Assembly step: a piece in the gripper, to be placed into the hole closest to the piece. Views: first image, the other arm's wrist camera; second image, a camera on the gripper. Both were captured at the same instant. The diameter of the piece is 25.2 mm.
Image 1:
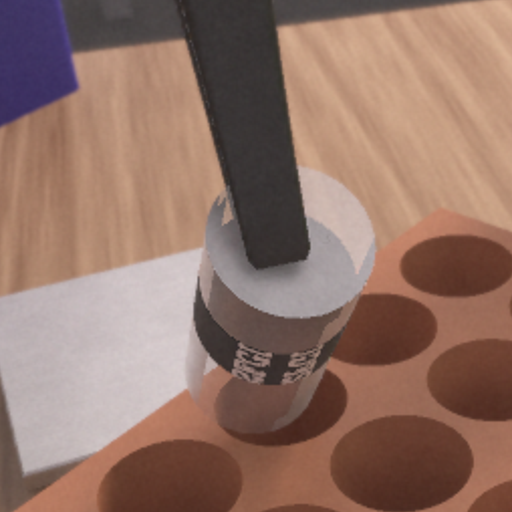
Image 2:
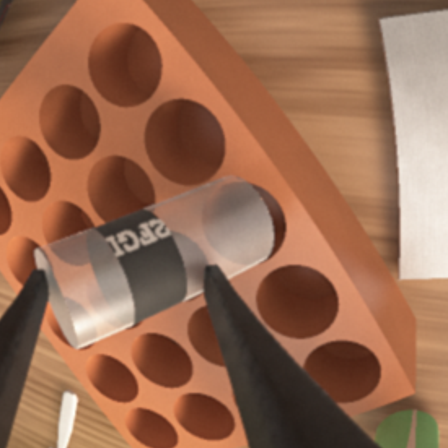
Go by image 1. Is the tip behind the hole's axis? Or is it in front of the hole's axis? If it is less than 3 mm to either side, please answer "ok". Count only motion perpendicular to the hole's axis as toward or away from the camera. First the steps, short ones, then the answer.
Image 1: tip at (250, 372), hole at (280, 401)
Image 2: tip at (244, 218), hole at (243, 224)
Let g be the gap along the axis, d the offset away from image 1's camera, and s the offset to the right in image 1
s ≈ -4.9 mm
In image 1 it looks 6.2 mm out along the axis: 0.78 g + 0.63 d + 0.01 s = 6.2
In image 2 it looks -0.7 mm across the axis (right is positive): 0.87 d + 0.5 s = -0.7
Solving: g = 6.4 mm, d = 2.0 mm
=> ok
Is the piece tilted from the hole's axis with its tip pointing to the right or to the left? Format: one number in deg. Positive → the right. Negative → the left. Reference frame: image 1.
-10
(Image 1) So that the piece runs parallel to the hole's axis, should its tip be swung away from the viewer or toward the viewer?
Toward
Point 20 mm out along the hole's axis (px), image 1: (269, 317)
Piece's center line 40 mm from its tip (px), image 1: (278, 283)
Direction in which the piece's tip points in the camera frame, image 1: [-0.21, 0.34, 0.92]
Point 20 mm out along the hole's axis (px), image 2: (220, 253)
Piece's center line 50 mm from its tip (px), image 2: (75, 291)
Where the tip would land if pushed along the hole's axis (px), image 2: (251, 210)
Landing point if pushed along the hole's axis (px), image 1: (254, 398)
